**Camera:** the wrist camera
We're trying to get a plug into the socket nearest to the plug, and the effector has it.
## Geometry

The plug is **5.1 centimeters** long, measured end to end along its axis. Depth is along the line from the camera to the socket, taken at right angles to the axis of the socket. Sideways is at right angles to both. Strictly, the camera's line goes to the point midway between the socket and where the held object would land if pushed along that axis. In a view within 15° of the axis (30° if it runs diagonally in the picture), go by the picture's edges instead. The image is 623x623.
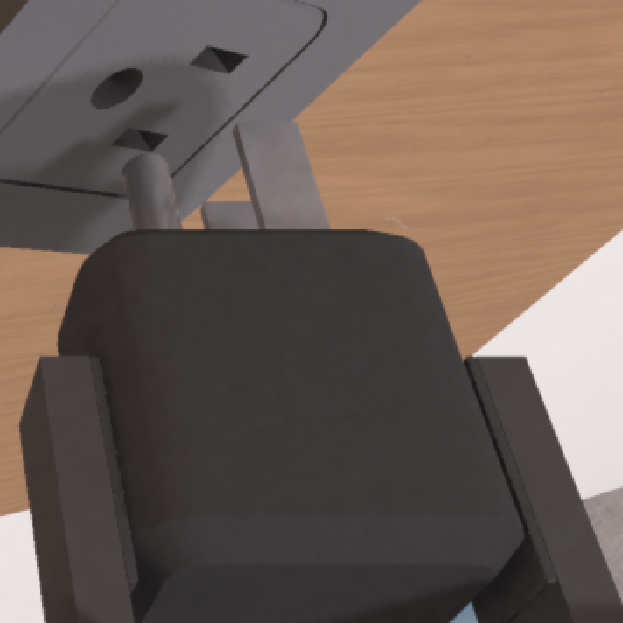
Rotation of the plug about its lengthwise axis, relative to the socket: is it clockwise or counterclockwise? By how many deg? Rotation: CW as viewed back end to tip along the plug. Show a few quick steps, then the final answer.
Across its tip, its midline runs from (122, 165) to (274, 165)
Matched to the socket, that would run from (143, 137) to (251, 191)
So it's rolled about 31° counterclockwise
Answer: counterclockwise, 31 deg

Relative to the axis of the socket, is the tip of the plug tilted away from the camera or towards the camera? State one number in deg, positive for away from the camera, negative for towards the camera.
15

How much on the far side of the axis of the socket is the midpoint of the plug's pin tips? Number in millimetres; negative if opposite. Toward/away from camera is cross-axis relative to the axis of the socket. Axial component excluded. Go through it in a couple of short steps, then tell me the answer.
Tip at (198, 165), socket at (150, 95)
Gap along the axis ≈ 9.1 mm
Pushed straight in, it lands at (157, 104)
Its miss has a component of 11.1 px away from the camera
Scale that way ≈ 4.41 px/mm
Offset = 11.1 / 4.41 = 2.5 mm
Answer: 2.5

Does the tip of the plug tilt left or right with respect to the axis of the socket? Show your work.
Tip at (198, 165)
50 mm back along its center line: (305, 592)
If it were straight, that would be at (478, 574)
The difference has a component of 149.2 px left
At about 11.75 px/mm, that's 149.2 / 11.75 = 12.7 mm
Its back end leans asin(12.7 / 50) = 15° that way, so its tip points right
Answer: right
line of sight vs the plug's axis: 50 deg
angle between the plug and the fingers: 0 deg
